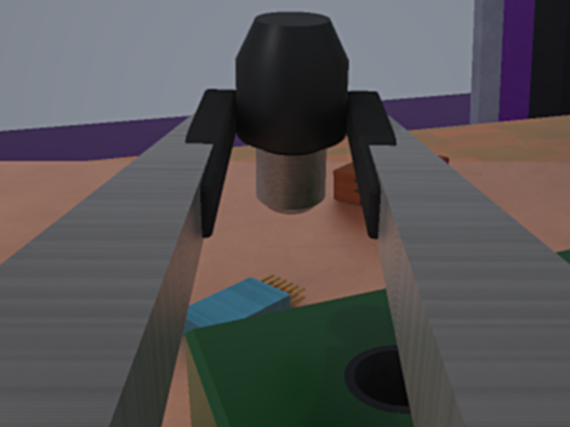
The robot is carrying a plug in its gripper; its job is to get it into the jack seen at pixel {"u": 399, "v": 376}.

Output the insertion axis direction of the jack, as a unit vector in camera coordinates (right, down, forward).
[0.02, 0.97, 0.24]
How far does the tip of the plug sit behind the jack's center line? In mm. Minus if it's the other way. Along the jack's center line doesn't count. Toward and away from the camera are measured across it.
27.3
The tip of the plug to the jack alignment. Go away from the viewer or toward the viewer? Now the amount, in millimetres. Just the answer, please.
Toward, 27.3 mm
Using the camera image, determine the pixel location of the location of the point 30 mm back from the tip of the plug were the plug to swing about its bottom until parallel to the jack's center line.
[285, 39]
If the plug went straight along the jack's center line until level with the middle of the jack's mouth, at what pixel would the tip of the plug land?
[293, 288]
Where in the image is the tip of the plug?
[290, 203]
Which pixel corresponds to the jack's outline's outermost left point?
[354, 376]
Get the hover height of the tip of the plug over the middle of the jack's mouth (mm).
17.2 mm
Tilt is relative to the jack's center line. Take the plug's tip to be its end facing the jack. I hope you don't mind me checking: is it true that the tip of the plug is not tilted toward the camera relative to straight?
Yes
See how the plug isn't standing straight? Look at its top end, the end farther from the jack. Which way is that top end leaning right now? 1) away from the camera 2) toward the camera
2
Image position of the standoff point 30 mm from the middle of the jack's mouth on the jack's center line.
[401, 184]
